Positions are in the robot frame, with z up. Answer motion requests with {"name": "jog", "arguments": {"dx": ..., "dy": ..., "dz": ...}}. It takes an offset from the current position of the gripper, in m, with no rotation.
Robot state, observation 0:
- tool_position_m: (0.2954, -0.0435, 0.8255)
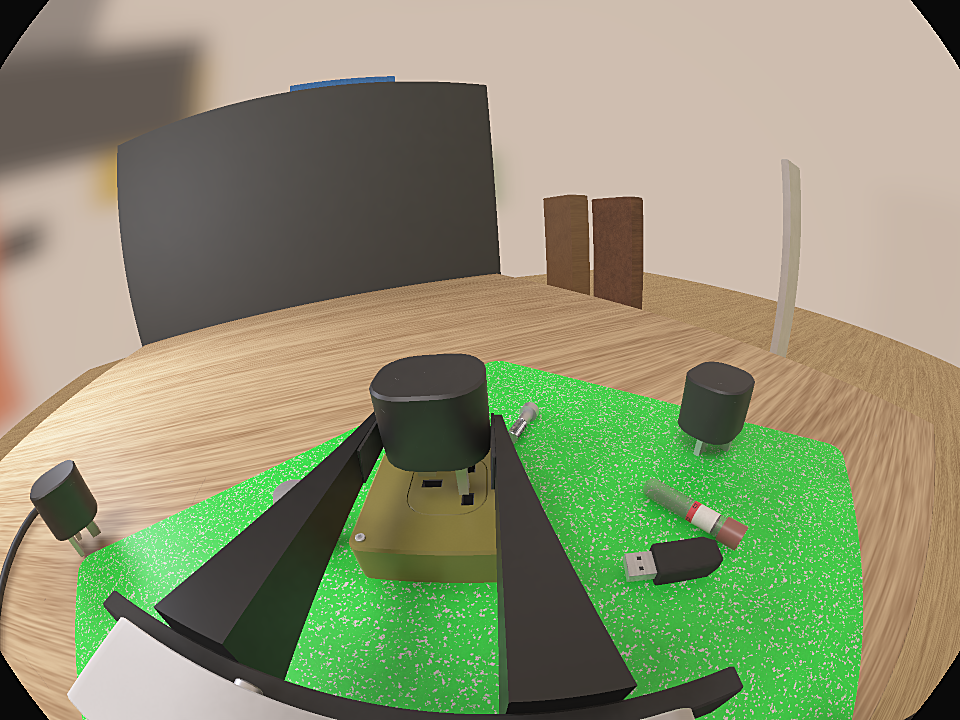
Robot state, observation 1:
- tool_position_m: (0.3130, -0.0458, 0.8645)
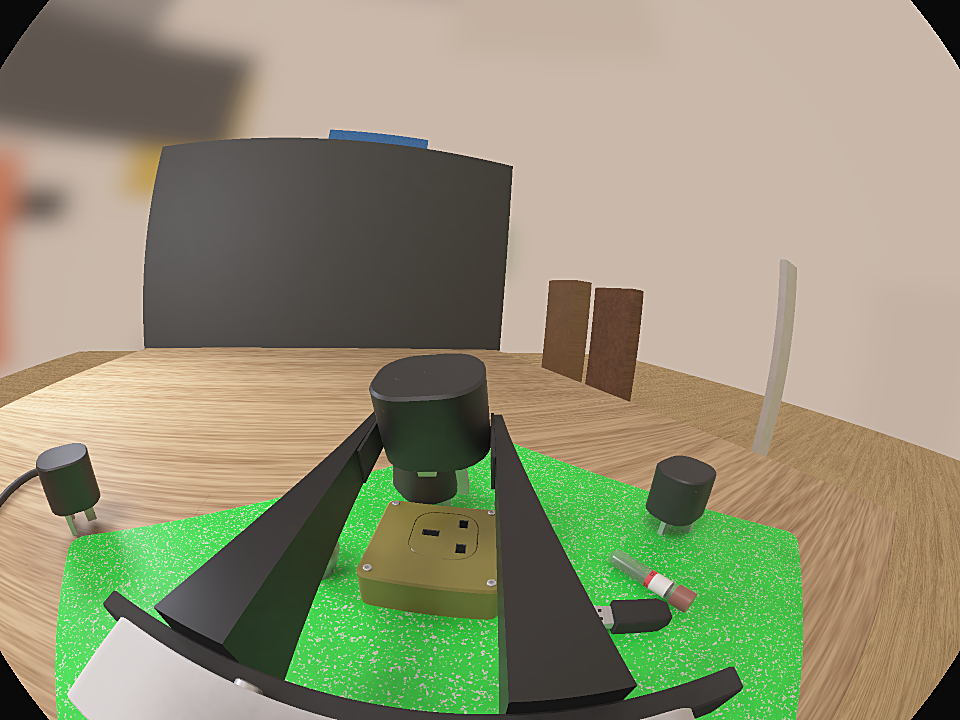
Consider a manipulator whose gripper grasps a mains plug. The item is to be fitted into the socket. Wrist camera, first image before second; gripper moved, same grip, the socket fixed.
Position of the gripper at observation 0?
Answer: (0.2954, -0.0435, 0.8255)

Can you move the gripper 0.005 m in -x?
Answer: {"name": "jog", "arguments": {"dx": -0.0050, "dy": 0.0000, "dz": 0.0000}}
